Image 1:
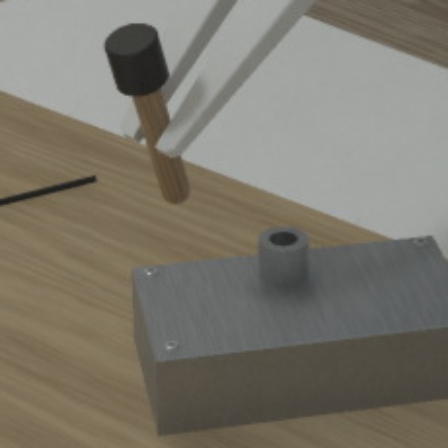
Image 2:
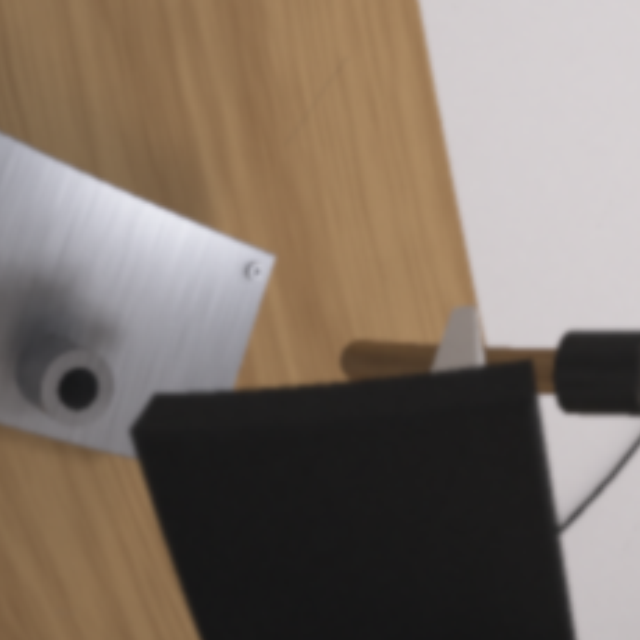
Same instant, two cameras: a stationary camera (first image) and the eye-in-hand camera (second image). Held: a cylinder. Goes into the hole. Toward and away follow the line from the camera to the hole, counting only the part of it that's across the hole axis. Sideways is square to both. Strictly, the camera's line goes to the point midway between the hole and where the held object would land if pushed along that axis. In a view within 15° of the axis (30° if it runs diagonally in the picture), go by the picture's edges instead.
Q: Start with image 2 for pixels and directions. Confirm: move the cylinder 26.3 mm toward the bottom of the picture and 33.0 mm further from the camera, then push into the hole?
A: Not yet. That move goes the wrong way. Tilt the cylinder's back end 12 deg toward the bottom of the picture and 12 deg nearer to the camera, pivoting on its leading end. Shift the cylinder 26.3 mm toward the bottom of the picture and 33.0 mm nearer to the camera. Then push it straight in.

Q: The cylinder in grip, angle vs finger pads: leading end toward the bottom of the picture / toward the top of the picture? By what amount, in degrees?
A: 0 deg
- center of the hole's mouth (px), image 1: [283, 238]
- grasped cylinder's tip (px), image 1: [178, 200]
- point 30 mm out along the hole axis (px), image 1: [283, 152]
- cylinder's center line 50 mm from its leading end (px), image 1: [138, 66]
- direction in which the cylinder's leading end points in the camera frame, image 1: [0.16, 0.80, 0.58]
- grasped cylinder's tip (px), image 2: [343, 359]
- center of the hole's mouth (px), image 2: [78, 389]
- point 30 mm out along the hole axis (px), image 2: [160, 437]
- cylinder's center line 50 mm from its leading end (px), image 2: [595, 372]
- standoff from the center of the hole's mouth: 29.3 mm
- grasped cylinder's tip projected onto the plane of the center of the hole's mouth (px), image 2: [251, 329]
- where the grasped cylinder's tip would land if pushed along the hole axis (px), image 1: [181, 287]

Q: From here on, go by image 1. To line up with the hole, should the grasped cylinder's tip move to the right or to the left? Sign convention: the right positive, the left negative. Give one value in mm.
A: 31.3

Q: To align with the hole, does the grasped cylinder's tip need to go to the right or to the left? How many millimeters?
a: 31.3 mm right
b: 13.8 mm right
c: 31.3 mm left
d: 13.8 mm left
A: a
